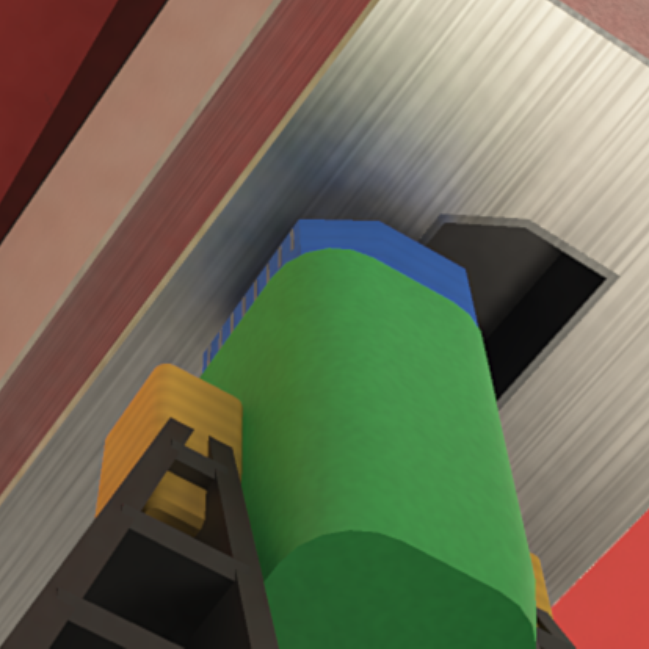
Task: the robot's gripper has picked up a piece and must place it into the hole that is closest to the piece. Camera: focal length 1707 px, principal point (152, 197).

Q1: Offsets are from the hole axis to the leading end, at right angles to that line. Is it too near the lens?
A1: Yes
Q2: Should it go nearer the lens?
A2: No
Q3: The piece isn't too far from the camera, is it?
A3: No, it isn't.
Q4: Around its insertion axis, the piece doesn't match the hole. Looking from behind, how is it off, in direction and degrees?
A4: Counter-clockwise by 2°
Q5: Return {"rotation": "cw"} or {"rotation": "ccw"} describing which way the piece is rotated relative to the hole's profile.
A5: {"rotation": "ccw"}
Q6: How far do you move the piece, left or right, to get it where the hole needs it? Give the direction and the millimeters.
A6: 12.1 mm right
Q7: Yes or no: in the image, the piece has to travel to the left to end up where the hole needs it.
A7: No
